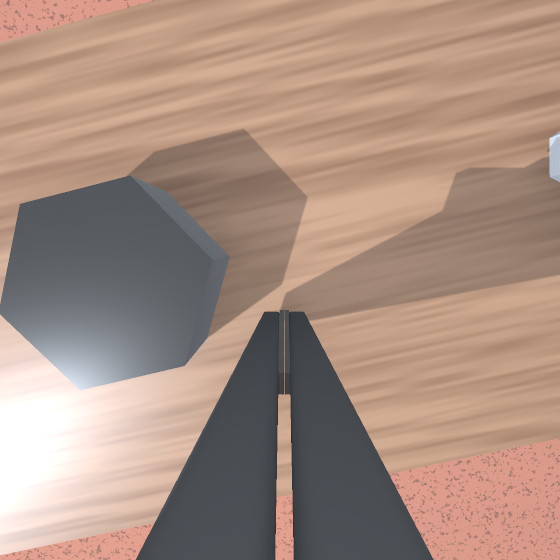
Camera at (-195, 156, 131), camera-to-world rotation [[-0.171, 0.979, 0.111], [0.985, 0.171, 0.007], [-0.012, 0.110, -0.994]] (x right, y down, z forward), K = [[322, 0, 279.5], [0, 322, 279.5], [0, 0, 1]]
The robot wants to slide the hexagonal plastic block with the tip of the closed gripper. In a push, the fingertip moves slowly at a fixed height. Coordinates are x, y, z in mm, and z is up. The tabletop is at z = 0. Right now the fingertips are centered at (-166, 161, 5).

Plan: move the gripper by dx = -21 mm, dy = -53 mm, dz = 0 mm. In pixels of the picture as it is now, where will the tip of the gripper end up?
(159, 245)

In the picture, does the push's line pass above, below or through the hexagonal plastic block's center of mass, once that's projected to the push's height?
Above it

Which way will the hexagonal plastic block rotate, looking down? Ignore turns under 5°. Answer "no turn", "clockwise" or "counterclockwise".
counterclockwise
